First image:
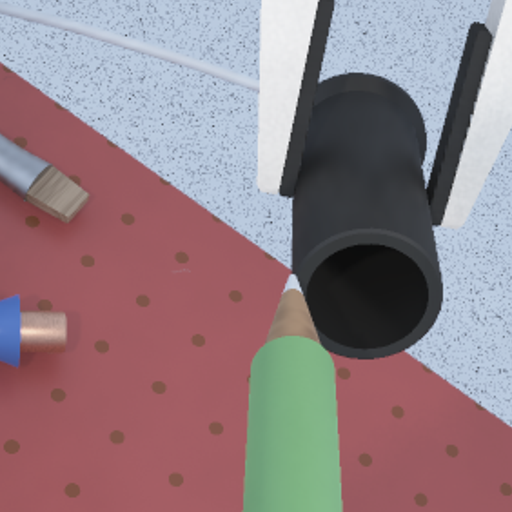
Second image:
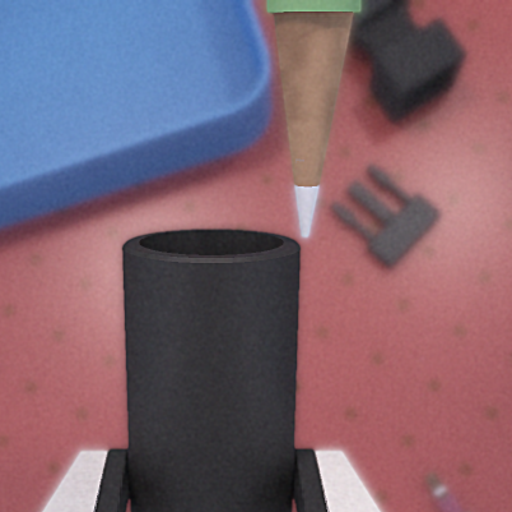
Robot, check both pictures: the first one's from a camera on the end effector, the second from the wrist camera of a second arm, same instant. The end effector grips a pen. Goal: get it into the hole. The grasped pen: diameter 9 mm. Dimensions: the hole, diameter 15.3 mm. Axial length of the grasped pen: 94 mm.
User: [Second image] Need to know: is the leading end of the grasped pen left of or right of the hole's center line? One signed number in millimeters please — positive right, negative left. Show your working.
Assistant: Leading end at (304, 237), hole at (211, 241)
Gap along the axis ≈ 0.7 mm
Pushed straight in, it lands at (304, 243)
Its miss has a component of 93.3 px right
Scale that way ≈ 9.56 px/mm
Offset = 93.3 / 9.56 = 9.8 mm
=> 9.8

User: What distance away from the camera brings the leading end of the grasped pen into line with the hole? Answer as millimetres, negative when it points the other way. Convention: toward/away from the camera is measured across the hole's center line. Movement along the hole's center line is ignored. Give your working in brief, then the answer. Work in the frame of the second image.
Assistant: The second image: leading end at (304, 237), hole at (211, 241)
The first image: leading end at (292, 277), hole at (367, 298)
Let g be the gap along the axis, d the offset away from the second image's camera, and s the offset to the right in the second image
s ≈ 9.8 mm
In the second image it looks 0.4 mm out along the axis: 0.98 g + 0.17 d - 0.01 s = 0.4
In the first image it looks -3.2 mm out along the axis: 0.52 g + 0.8 d - 0.3 s = -3.2
Solving: g = 0.6 mm, d = -0.7 mm
=> 0.7

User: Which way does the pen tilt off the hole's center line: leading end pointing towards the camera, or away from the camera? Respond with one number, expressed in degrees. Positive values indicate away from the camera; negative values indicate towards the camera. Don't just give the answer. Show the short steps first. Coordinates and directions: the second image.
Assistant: Leading end at (304, 237)
10 mm back along its center line: (308, 138)
If it were straight, that would be at (308, 137)
The difference has a component of 0.4 px towards the camera
At about 0.79 px/mm, that's 0.4 / 0.79 = 0.5 mm
Its tail end leans asin(0.5 / 10) = 3° that way, so its leading end points away from the camera
=> 3

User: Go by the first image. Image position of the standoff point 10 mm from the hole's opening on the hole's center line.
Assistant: (370, 342)

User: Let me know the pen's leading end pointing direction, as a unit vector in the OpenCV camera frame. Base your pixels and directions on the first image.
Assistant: [-0.03, -0.56, 0.83]

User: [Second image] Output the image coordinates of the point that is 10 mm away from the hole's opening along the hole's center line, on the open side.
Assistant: (211, 144)

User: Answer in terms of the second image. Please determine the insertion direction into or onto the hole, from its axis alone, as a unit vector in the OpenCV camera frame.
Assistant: [0.00, 0.96, 0.29]

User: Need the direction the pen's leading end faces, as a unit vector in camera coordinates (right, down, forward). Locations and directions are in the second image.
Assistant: [0.00, 0.94, 0.34]

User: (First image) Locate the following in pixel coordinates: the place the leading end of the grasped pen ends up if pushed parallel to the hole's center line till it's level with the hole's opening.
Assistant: (292, 274)

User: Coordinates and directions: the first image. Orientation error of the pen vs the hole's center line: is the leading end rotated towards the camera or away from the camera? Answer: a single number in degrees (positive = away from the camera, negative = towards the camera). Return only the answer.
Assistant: 3
